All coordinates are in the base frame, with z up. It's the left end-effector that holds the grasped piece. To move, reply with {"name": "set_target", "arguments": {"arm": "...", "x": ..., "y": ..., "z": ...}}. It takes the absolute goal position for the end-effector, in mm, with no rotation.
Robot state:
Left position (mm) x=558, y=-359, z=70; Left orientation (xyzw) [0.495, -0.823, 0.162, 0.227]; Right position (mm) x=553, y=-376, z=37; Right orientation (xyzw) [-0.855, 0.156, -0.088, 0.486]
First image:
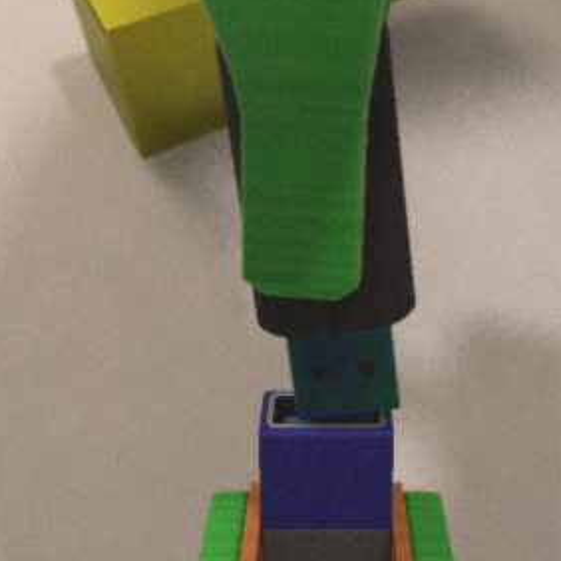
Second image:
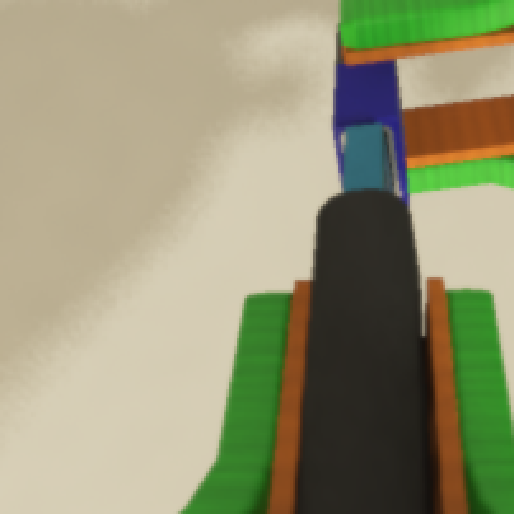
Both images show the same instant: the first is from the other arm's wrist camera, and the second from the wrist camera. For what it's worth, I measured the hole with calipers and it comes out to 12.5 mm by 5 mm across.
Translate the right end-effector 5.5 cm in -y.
{"name": "set_target", "arguments": {"arm": "right", "x": 553, "y": -431, "z": 37}}

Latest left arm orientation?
[0.495, -0.823, 0.162, 0.227]
